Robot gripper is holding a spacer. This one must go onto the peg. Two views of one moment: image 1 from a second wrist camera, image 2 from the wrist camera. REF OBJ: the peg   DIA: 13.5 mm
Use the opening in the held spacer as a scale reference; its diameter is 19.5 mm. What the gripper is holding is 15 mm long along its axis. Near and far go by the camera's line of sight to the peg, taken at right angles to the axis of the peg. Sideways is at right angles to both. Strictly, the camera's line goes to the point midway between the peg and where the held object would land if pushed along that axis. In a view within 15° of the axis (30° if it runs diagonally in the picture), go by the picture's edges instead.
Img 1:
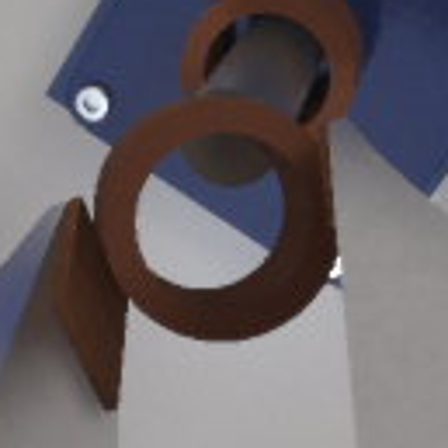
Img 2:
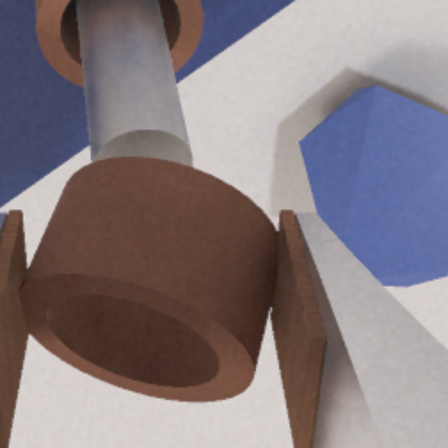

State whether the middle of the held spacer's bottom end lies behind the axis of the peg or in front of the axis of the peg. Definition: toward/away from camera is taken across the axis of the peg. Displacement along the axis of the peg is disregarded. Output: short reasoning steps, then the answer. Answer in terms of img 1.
Img 1: leading end at [204, 208], peg at [228, 138]
Img 2: leading end at [170, 228], peg at [142, 167]
Let g be the gap along the axis, d the offset away from img 1's camera, and s the offset to the right in img 1
s ≈ 1.9 mm
In img 1 it looks 8.8 mm out along the axis: 0.35 g + 0.94 d - 0.01 s = 8.8
In img 2 it looks 7.6 mm out along the axis: 0.71 g - 0.42 d - 0.57 s = 7.6
Solving: g = 14.6 mm, d = 4.0 mm
=> Behind

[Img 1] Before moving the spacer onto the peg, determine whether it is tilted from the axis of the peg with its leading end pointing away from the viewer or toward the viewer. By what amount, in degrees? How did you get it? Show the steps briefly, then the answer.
Leading end at [204, 208]
10 mm back along its center line: [217, 216]
If it were straight, that would be at [187, 239]
The difference has a component of 31.2 px toward the viewer
At about 8.07 px/mm, that's 31.2 / 8.07 = 3.9 mm
Its back end leans asin(3.9 / 10) = 23° that way, so its leading end points away from the viewer
=> Away, 23 degrees

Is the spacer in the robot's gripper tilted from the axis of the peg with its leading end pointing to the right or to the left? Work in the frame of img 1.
Left
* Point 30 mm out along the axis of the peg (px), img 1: [179, 220]
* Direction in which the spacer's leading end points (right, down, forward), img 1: [-0.15, -0.08, 0.99]
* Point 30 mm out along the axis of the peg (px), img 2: [173, 361]
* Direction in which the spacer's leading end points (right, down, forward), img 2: [0.29, -0.75, 0.59]
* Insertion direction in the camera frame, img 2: [-0.12, -0.68, 0.72]
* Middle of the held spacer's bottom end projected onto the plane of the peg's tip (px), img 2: [155, 143]
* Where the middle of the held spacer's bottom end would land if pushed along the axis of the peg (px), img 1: [226, 170]

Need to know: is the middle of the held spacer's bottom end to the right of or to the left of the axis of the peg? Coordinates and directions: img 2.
Right

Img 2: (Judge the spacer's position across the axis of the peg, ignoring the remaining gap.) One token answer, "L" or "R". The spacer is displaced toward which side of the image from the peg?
R
